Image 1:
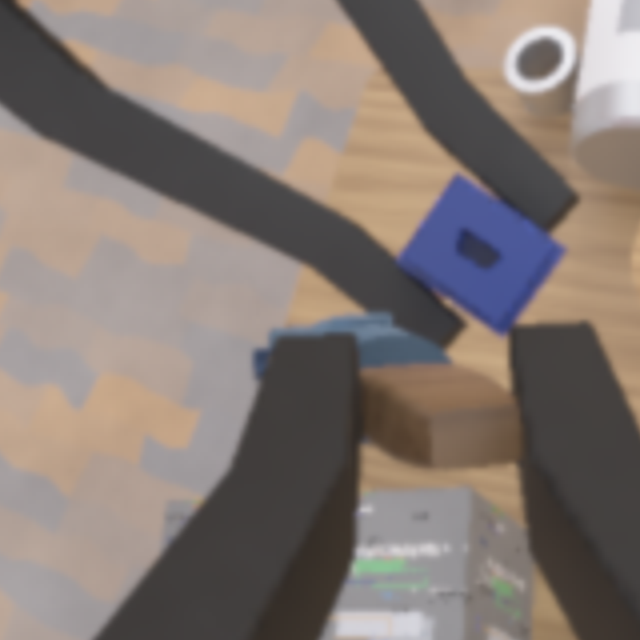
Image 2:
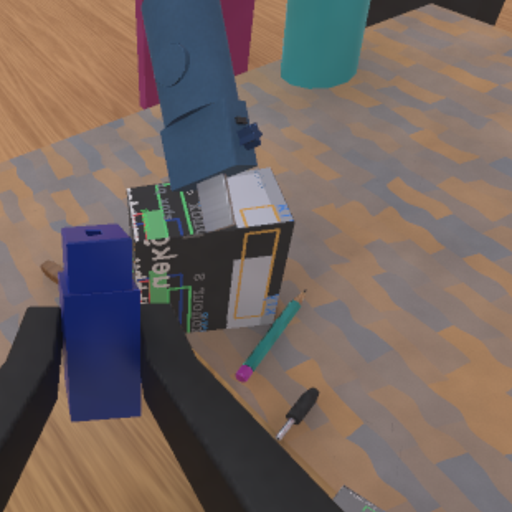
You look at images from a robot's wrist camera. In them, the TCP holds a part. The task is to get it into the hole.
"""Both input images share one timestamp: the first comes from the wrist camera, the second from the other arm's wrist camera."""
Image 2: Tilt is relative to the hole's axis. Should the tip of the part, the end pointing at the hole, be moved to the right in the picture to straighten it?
No

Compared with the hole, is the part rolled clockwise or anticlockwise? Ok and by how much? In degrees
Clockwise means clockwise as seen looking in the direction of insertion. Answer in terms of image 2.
Anticlockwise, 38°

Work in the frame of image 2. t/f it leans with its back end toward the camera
false

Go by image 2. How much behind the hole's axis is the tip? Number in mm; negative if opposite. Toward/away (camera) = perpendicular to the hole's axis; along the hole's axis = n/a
-6.3

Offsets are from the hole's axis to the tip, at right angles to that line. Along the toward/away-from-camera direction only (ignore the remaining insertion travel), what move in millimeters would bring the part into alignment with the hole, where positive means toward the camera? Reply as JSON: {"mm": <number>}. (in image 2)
{"mm": -6.3}

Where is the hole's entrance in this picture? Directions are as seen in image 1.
[476, 251]

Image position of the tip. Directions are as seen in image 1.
[311, 346]

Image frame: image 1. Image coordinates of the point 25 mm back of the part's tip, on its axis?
[347, 365]

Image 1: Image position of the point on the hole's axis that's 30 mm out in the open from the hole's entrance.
[466, 238]

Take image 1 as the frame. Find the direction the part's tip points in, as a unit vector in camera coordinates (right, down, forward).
[-0.23, -0.17, 0.96]

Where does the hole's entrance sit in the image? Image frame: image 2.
[94, 232]

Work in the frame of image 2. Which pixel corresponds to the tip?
[222, 228]

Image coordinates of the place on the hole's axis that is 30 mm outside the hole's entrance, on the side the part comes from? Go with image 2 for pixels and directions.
[88, 92]

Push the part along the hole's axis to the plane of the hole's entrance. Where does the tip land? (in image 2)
[222, 233]

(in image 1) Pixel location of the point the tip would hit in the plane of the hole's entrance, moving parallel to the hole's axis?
[313, 346]
